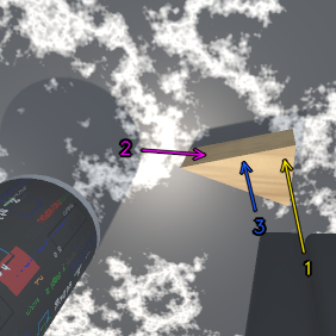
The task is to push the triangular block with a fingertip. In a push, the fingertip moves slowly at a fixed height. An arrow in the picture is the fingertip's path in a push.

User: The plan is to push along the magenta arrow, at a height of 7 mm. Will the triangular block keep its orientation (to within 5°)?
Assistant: Yes.

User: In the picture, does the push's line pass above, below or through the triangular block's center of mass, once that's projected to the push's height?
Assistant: Through it

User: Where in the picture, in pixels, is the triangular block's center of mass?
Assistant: (255, 163)

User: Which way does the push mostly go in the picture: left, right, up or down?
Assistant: right

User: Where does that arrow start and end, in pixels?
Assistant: From (142, 150) to (203, 155)
